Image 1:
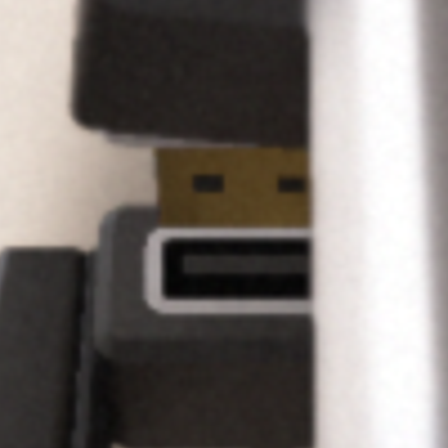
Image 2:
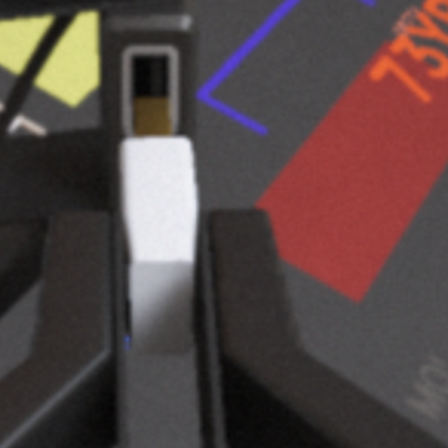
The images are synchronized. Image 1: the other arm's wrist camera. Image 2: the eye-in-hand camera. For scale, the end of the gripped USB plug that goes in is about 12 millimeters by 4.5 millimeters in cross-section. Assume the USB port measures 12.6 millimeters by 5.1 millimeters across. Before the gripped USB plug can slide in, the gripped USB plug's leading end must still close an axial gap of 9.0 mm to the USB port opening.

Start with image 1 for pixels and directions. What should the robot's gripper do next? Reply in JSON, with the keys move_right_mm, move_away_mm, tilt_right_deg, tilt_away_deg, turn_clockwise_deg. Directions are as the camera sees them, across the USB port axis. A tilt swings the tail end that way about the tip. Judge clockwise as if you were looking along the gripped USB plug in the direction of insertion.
{"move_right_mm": -0.1, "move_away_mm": 0.2, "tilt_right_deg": 0, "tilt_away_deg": 0, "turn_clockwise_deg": 0}
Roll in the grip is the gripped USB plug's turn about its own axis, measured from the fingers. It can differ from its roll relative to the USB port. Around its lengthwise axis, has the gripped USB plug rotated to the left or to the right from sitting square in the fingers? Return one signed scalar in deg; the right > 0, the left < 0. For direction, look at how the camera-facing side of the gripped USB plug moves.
0
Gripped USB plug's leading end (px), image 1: (250, 202)
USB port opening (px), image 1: (250, 269)
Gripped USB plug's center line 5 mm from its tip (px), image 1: (250, 160)
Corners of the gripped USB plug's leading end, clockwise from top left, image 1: (161, 174), (340, 174), (341, 231), (159, 231)
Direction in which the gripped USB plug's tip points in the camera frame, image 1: [-0.01, 0.49, 0.87]
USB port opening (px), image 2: (150, 93)
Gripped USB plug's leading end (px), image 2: (151, 135)
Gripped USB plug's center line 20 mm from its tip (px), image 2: (157, 240)
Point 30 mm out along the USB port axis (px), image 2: (159, 245)
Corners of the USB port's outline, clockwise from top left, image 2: (130, 53), (170, 52), (169, 131), (131, 132)
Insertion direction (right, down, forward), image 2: [-0.04, -0.70, 0.72]
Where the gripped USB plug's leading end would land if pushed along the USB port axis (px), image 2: (148, 93)
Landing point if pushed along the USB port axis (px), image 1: (251, 271)
